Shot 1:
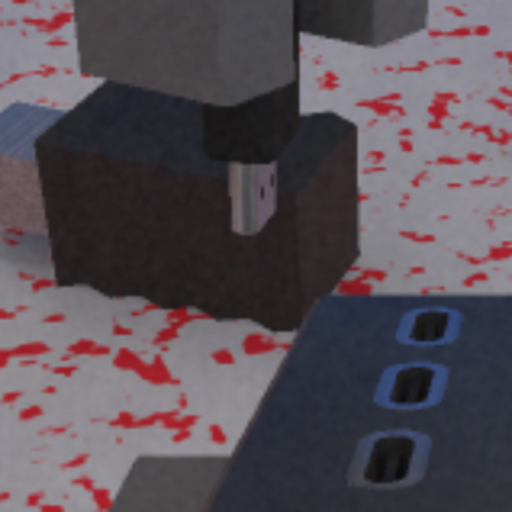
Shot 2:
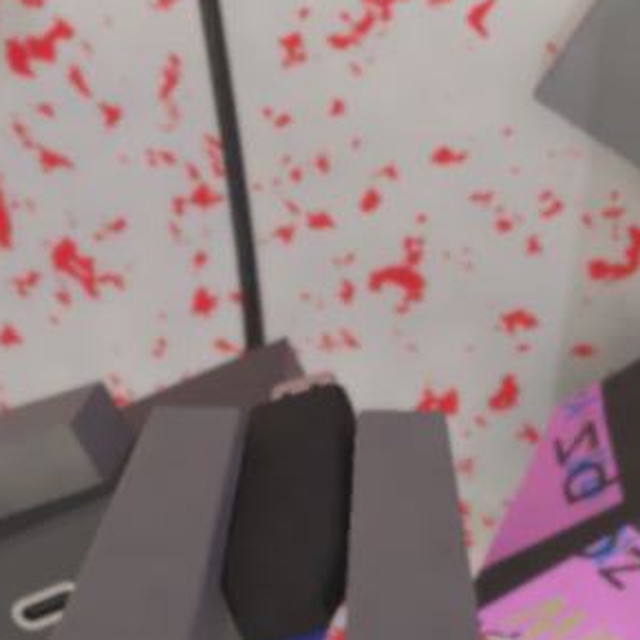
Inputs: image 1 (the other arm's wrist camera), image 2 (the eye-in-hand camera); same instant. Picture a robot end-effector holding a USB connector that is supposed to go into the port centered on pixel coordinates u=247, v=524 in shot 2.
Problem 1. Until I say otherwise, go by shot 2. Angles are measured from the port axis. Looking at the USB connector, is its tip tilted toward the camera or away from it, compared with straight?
toward
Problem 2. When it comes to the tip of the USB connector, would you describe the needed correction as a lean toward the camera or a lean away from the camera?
Away
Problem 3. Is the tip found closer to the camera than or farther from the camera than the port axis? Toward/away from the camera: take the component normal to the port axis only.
closer
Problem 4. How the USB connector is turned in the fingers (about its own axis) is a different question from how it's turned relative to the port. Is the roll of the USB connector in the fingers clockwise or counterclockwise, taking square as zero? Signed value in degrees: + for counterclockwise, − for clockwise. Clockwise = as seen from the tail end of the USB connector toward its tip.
19
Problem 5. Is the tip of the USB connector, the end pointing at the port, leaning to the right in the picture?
Yes
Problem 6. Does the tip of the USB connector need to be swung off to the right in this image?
No.
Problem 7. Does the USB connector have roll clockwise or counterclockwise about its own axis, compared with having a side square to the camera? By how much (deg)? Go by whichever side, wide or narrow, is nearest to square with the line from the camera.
26° counterclockwise
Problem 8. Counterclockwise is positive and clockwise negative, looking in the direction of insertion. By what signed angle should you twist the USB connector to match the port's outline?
+4°
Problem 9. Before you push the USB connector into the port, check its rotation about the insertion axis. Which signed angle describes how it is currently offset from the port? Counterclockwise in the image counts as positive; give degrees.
-4°
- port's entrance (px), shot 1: (429, 326)
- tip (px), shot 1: (254, 220)
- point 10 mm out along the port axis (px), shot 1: (424, 206)
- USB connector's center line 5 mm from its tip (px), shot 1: (253, 166)
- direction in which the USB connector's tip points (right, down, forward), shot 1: [-0.08, 0.87, 0.49]
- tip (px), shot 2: (305, 385)
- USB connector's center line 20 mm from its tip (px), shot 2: (296, 473)
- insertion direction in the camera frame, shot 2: [-0.09, -0.45, 0.89]
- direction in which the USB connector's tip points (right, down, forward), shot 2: [-0.04, -0.54, 0.84]
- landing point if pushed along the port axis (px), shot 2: (305, 370)
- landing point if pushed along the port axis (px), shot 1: (258, 273)
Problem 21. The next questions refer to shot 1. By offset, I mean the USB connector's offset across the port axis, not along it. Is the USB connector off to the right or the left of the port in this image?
The left
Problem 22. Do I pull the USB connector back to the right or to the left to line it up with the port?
right
